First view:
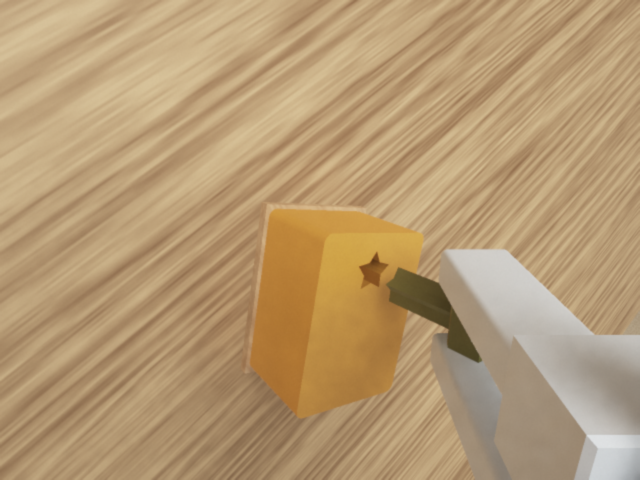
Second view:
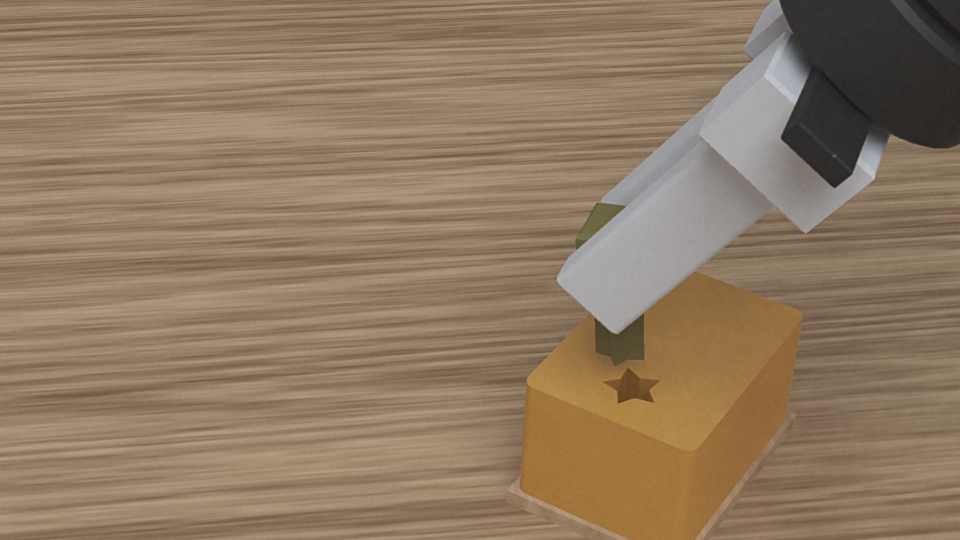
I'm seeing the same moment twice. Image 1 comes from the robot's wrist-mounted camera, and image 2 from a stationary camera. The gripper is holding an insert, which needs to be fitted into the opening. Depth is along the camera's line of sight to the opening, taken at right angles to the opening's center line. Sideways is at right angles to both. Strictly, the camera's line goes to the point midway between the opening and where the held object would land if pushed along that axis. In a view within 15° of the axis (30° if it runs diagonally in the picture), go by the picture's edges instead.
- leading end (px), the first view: [396, 284]
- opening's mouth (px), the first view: [373, 271]
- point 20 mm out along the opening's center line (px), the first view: [413, 291]
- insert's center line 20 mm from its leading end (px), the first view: [444, 304]
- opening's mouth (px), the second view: [632, 387]
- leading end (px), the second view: [622, 351]
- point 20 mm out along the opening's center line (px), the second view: [639, 326]
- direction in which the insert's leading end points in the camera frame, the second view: [0.06, 0.84, 0.54]
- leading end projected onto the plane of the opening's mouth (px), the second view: [619, 376]
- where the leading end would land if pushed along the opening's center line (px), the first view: [381, 276]

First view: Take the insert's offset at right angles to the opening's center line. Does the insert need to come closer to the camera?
Yes.

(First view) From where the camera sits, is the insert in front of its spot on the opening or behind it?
behind

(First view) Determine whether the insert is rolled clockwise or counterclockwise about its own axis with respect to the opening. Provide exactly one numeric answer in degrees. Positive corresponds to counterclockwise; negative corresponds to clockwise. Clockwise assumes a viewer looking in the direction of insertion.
12

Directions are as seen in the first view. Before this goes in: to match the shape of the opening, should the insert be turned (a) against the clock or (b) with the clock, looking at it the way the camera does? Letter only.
b

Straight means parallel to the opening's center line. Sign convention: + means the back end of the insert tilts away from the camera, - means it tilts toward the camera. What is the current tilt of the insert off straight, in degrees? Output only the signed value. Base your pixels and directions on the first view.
+6

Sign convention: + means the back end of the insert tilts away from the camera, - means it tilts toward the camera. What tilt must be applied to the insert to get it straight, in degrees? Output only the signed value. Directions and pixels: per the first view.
-6
